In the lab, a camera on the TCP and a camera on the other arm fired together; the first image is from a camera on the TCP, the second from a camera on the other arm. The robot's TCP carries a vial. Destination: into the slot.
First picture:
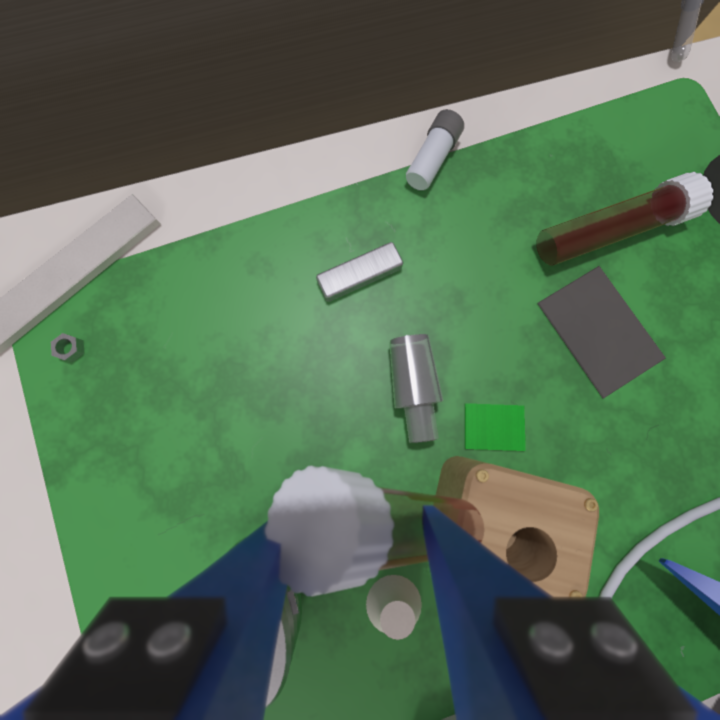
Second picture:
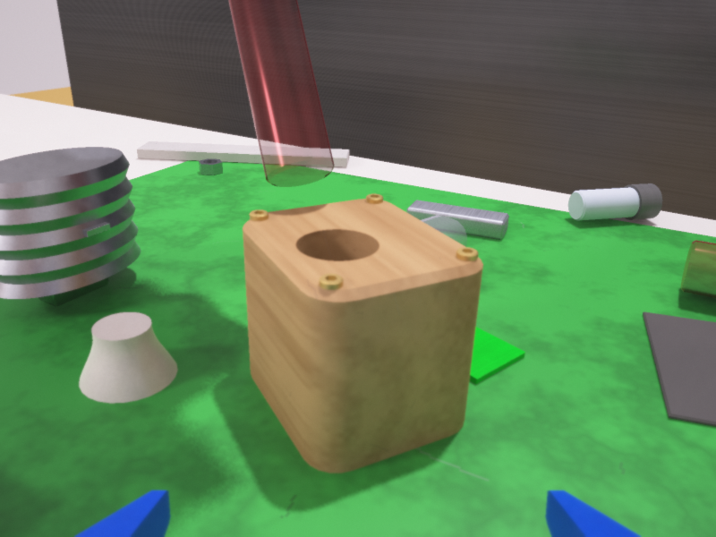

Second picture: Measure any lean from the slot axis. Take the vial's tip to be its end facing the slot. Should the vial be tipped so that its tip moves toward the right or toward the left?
Its tip should move toward the left.

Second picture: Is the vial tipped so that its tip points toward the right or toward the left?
Its tip points toward the right.

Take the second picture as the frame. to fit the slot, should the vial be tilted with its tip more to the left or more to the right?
left

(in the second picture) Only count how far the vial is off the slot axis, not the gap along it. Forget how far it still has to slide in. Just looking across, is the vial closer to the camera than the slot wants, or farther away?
farther away

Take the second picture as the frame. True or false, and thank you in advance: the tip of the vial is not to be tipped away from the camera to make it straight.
False

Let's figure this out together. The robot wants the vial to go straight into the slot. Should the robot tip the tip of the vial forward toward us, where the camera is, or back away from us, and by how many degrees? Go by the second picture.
Back away from us, 34 degrees.

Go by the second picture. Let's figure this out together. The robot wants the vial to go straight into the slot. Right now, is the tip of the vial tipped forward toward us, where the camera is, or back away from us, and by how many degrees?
Forward toward us, 34 degrees.

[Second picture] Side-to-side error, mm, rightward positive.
-9.7 mm
